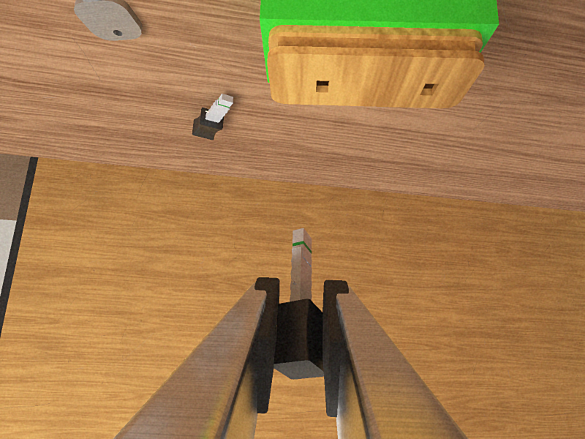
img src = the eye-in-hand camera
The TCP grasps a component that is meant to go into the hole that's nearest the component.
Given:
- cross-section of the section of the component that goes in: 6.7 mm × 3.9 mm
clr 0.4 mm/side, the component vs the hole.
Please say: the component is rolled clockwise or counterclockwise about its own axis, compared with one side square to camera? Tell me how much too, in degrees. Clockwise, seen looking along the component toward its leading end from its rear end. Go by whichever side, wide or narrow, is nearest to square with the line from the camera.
25° counterclockwise
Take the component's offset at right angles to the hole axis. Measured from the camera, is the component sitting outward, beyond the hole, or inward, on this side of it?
Outward
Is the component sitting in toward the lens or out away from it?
out
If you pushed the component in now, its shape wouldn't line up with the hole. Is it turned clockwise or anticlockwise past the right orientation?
It's turned anticlockwise past it.
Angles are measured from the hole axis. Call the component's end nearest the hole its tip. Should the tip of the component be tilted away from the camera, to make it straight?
No
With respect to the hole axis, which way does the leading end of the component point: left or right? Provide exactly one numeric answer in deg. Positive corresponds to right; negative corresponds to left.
-1
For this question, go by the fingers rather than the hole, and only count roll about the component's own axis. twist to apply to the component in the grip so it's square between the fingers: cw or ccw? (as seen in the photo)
cw
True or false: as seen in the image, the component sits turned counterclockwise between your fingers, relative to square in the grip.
True
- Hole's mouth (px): (322, 86)
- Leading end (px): (302, 234)
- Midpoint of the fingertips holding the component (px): (300, 308)
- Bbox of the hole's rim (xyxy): [315, 80, 329, 92]
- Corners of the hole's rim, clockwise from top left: (316, 80), (329, 80), (328, 92), (315, 92)
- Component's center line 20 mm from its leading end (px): (301, 288)
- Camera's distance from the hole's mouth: 16.0 cm
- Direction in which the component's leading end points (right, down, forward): [0.03, -0.81, 0.59]
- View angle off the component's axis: 56°
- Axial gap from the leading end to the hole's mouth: 53.9 mm
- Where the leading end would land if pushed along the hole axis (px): (307, 91)
